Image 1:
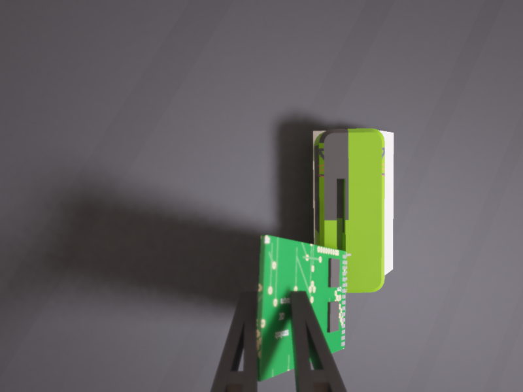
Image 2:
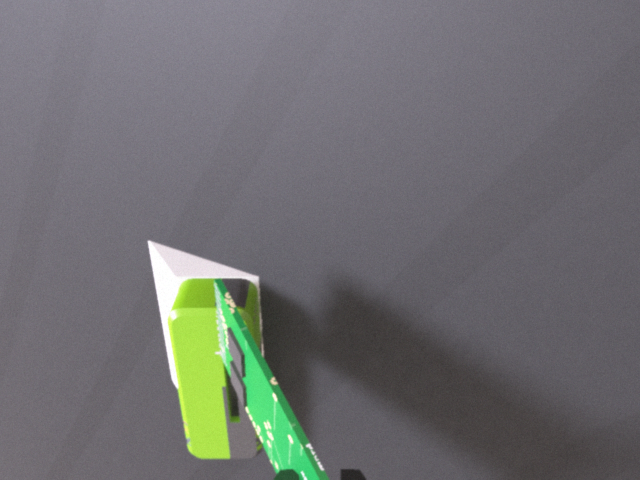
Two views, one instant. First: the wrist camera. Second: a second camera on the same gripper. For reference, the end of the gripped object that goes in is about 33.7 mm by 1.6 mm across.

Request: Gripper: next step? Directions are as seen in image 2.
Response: Swing the gripped object's rear end 31.1° left and 8.3° closer to the camera, pivoting on its leading end. Move the gripped object 6.0 mm right and 24.4 mm farther from the camera. Then push it straight in.
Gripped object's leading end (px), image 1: [343, 298]
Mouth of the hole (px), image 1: [341, 227]
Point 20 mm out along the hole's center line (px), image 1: [352, 236]
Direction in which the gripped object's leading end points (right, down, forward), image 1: [0.47, 0.17, 0.86]
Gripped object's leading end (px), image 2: [220, 320]
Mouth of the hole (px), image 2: [230, 379]
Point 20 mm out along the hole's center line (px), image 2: [219, 434]
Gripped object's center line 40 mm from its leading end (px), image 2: [287, 452]
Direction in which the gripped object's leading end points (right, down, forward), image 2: [-0.47, -0.63, 0.61]
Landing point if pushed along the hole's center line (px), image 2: [223, 310]
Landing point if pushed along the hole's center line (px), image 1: [341, 295]
